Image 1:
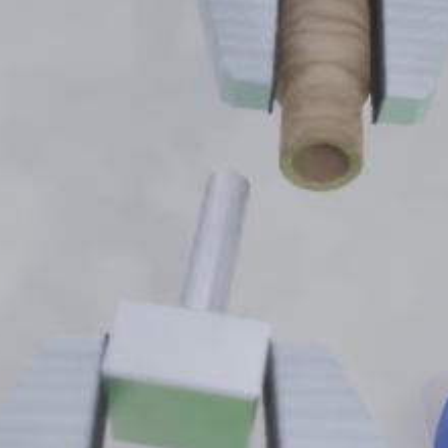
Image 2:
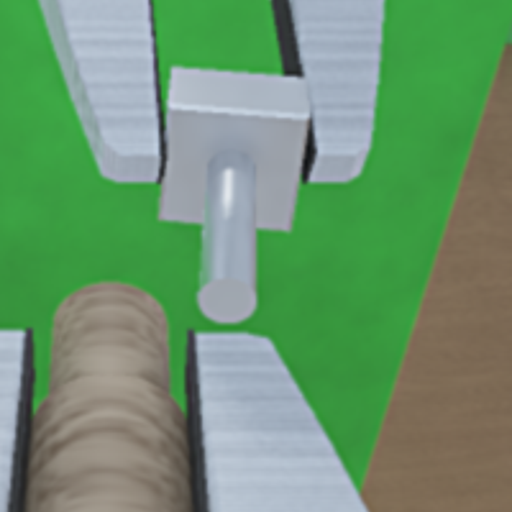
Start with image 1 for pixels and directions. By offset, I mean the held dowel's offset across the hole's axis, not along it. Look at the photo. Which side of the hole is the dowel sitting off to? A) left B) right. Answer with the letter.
A
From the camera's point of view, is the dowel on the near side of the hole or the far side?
The near side.
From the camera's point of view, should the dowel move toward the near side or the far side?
Toward the far side.
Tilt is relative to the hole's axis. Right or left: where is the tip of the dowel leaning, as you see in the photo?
right
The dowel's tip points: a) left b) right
b
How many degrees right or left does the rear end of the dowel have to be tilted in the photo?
5.2° right.
